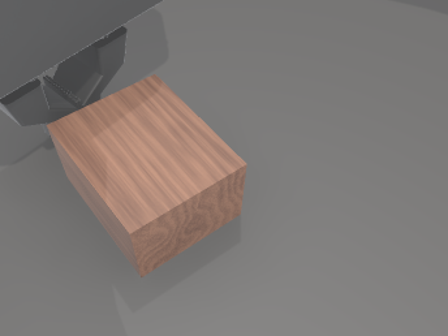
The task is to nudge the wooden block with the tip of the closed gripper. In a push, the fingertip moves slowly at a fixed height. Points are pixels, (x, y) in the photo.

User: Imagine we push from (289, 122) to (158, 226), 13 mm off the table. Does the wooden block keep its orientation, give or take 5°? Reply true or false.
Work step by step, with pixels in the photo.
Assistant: In the photo, it goes mostly left.
The center of mass is at (148, 172). Projected to the push's height, it's at (149, 178).
The push's line passes below the center of mass.
Pushing left, below the center of mass, turns it clockwise.
Answer: false
